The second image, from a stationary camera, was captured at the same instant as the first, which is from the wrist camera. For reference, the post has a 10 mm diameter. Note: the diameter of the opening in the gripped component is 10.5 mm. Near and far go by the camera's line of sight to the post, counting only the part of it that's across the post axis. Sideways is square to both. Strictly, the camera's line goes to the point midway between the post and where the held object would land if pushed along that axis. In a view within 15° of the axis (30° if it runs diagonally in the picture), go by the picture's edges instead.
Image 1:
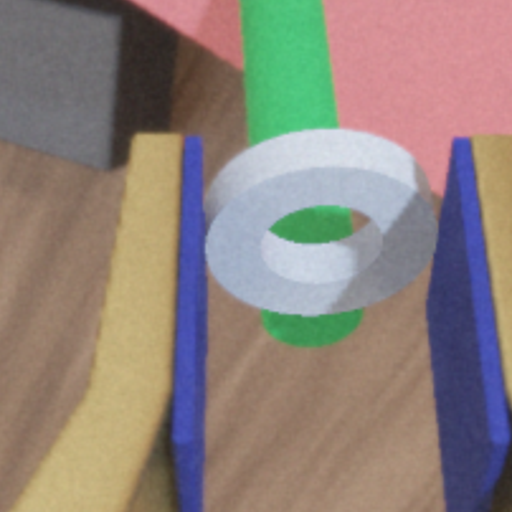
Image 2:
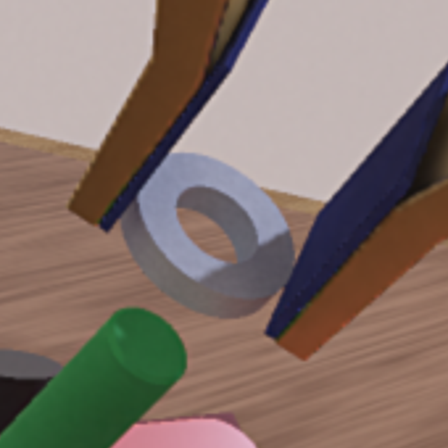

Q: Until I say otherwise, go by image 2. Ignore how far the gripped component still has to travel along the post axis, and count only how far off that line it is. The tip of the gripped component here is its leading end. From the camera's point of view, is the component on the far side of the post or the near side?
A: The far side
